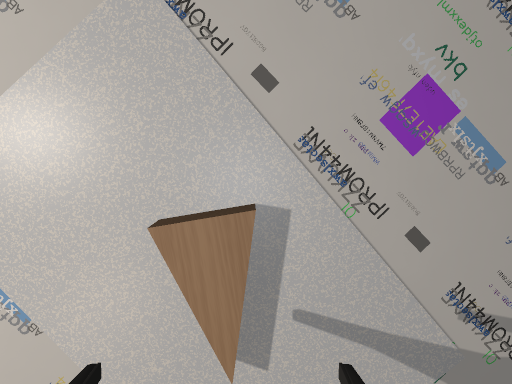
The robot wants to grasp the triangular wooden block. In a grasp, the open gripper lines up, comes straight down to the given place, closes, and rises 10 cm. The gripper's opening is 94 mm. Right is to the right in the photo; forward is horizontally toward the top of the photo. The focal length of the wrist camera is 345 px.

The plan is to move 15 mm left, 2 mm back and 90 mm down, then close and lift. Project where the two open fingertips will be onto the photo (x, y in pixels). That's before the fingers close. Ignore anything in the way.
(136, 287) and (279, 288)

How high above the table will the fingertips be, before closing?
15 mm

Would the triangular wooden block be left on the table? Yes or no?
No

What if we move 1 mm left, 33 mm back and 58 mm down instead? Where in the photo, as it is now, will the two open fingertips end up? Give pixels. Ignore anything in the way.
(145, 361) and (309, 361)

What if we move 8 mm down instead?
(109, 358) and (333, 358)

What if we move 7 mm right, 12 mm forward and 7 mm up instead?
(110, 351) and (361, 351)

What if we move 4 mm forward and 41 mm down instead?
(135, 312) and (318, 313)

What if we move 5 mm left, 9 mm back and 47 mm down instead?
(129, 331) and (305, 332)
